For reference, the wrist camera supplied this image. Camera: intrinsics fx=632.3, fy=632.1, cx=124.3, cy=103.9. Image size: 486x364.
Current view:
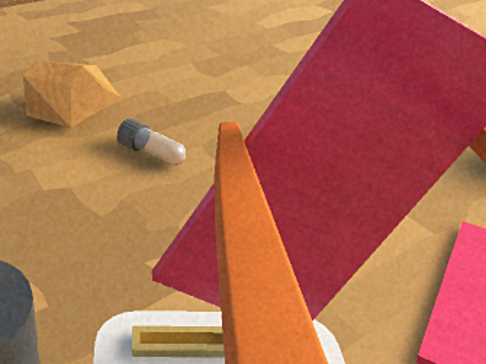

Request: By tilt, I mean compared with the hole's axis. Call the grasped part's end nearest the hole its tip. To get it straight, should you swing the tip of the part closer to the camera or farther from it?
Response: farther

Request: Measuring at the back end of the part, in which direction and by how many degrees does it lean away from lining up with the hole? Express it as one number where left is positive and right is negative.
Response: -27.4°

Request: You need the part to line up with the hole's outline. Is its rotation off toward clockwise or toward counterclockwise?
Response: It's off toward counterclockwise.
